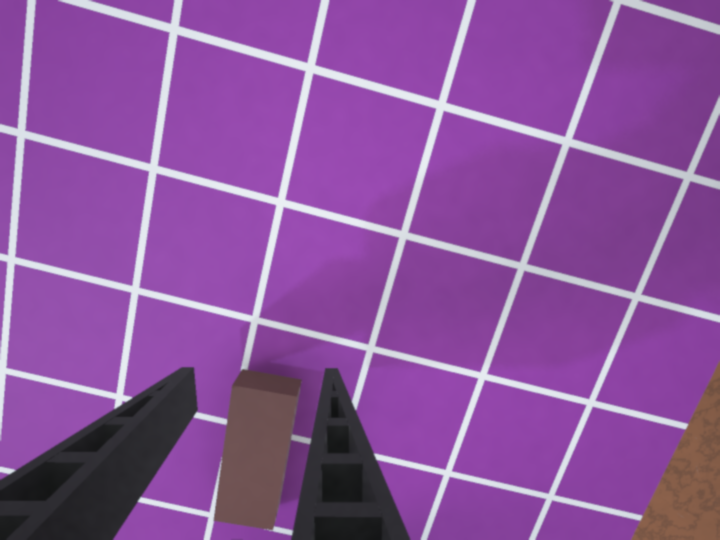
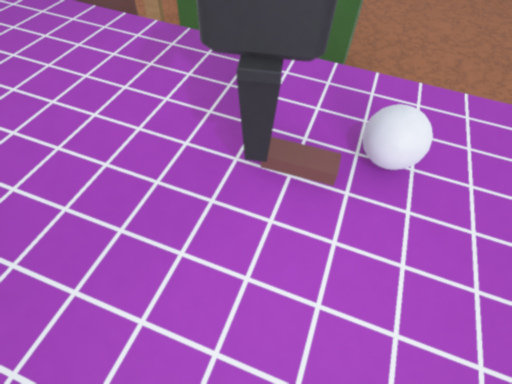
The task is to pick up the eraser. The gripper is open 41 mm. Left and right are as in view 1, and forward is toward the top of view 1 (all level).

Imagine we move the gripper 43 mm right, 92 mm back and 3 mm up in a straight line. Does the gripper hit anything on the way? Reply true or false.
true
